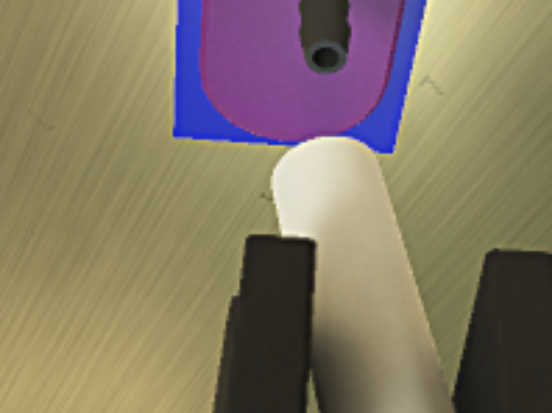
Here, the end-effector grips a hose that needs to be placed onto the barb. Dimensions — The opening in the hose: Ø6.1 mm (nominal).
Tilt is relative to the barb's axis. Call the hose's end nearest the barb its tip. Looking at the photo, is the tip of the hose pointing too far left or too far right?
It's pointing too far left.
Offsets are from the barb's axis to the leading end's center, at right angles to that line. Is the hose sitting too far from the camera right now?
Yes
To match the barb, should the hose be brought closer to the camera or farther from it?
Closer
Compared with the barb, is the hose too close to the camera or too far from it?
Too far
